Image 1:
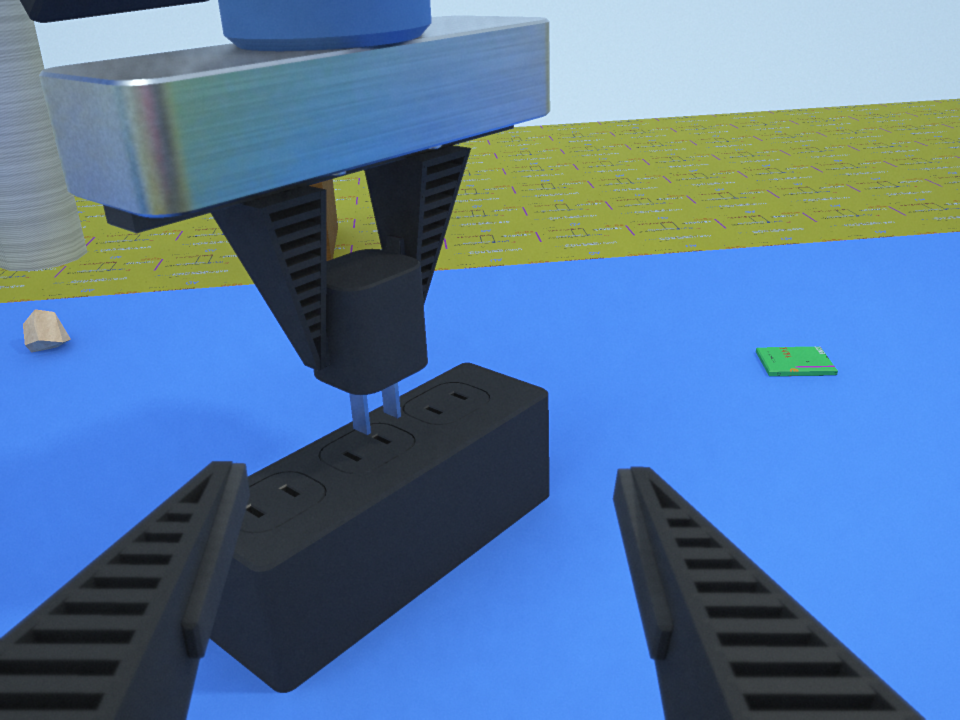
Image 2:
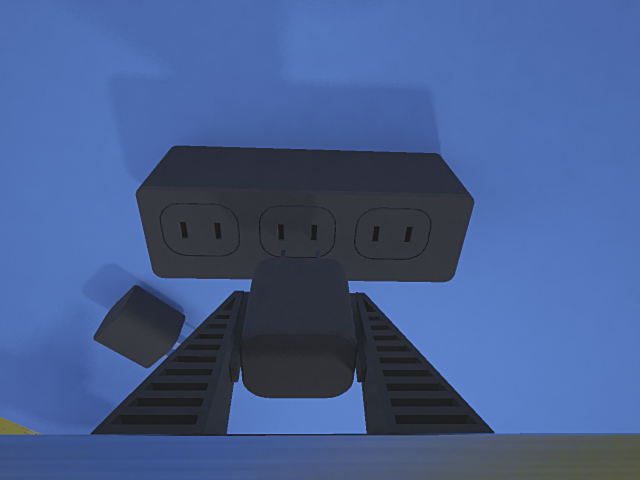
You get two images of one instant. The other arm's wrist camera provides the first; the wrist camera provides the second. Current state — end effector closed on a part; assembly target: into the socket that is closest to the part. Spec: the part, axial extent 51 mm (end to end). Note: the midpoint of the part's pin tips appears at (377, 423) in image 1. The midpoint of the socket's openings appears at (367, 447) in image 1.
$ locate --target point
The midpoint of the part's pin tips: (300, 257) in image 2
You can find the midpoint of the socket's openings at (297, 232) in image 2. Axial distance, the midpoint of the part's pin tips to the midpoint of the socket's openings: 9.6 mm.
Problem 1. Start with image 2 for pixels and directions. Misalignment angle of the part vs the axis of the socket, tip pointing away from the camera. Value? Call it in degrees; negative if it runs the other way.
0
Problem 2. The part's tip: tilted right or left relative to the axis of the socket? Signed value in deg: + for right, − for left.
0
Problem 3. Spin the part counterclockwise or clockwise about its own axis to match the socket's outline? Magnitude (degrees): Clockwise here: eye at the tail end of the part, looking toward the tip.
0°
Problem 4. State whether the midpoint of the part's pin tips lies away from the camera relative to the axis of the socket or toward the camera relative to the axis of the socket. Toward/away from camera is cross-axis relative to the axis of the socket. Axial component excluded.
Away
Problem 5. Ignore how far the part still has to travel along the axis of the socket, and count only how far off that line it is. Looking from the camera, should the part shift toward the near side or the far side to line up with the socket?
Near side
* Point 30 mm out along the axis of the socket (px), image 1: (357, 362)
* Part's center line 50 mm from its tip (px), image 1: (361, 271)
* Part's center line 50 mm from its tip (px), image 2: (298, 364)
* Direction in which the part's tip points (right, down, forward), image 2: [-0.03, -0.54, 0.84]
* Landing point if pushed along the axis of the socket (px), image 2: (300, 242)
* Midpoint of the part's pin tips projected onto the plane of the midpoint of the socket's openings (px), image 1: (380, 449)
